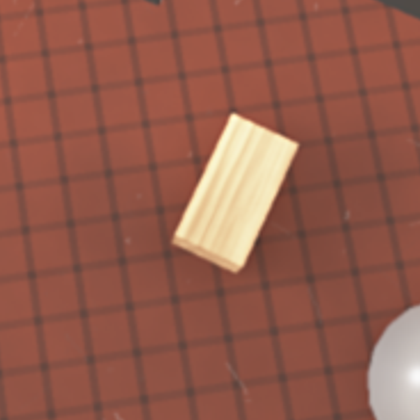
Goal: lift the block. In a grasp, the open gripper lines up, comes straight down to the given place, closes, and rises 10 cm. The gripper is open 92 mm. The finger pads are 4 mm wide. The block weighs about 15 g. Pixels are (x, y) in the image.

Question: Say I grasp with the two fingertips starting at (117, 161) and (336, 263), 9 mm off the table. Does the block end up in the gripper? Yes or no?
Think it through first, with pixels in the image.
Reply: Way in: clear.
The fingers overlap it by 8 mm from their tips.
Width at the pads: 26 mm
Once gripped, the pads press on it head-on.
Weight: about 15 g
Center of mass: (234, 194), 8 mm horizontally from the middle of where it's gripped
The pads can hold that.
Answer: Yes
